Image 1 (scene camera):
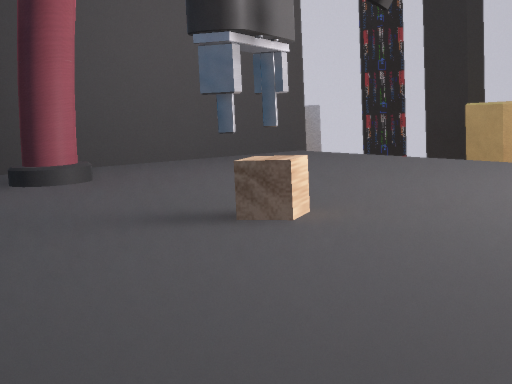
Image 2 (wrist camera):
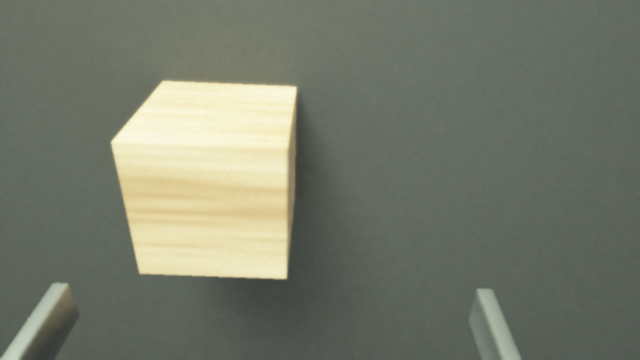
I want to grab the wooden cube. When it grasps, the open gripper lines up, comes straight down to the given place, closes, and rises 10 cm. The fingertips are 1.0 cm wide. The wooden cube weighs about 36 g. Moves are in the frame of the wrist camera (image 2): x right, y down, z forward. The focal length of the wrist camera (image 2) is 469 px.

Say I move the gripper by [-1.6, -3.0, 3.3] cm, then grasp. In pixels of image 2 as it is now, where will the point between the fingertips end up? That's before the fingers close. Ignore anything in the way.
[228, 165]

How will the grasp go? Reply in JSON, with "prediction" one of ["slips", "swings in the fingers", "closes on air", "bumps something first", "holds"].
{"prediction": "holds"}

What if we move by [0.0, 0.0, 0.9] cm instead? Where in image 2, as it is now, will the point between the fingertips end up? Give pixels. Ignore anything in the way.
[277, 290]

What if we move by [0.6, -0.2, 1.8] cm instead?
[303, 276]

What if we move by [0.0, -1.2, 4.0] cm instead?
[285, 227]
